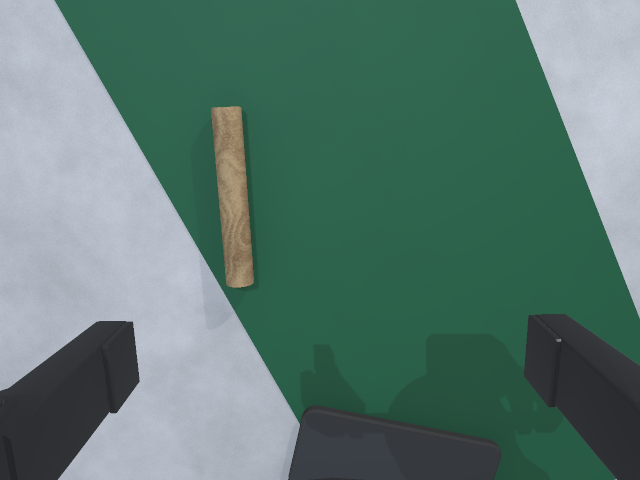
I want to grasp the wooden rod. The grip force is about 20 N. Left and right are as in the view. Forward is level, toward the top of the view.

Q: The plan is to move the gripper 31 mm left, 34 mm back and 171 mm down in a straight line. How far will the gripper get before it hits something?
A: All the way
